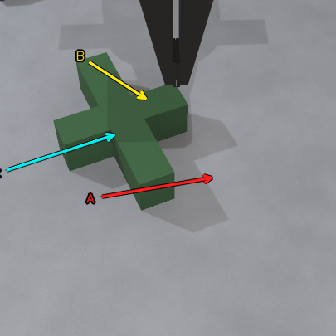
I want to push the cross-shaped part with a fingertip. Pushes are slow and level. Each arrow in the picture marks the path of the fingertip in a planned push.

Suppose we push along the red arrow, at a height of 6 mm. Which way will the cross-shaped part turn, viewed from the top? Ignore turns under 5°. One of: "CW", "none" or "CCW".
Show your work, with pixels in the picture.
The push goes from (102, 196) to (211, 177).
In the picture, it goes mostly right.
The center of mass is at (122, 126). Projected to the push's height, it's at (123, 132).
The push's line passes below the center of mass.
Pushing right, below the center of mass, turns it counterclockwise.
Answer: CCW
